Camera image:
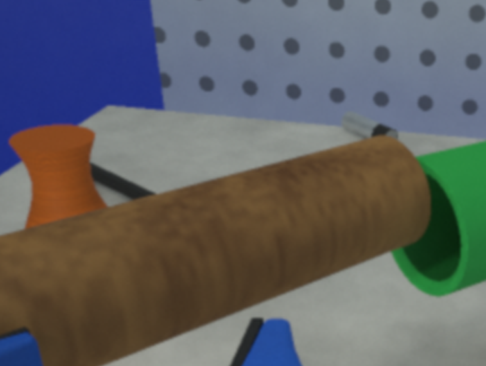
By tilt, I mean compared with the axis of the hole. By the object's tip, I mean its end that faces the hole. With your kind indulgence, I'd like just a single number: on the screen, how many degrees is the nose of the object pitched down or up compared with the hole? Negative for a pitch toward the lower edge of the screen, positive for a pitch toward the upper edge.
+3.4°

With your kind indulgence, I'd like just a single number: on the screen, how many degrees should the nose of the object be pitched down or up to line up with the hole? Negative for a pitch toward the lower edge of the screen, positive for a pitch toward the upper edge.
-3.4°

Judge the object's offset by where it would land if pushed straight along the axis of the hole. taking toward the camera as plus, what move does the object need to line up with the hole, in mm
+3.9 mm

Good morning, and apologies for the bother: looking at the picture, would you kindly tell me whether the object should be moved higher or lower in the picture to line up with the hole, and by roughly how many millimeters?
Lower, by 12.5 mm

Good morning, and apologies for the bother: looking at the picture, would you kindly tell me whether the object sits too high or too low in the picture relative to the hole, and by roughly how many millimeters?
Too high, by 12.5 mm

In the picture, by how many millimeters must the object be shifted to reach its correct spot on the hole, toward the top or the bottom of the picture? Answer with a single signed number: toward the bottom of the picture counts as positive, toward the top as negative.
+12.5 mm

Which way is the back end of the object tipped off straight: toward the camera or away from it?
The back end is tipped toward the camera.
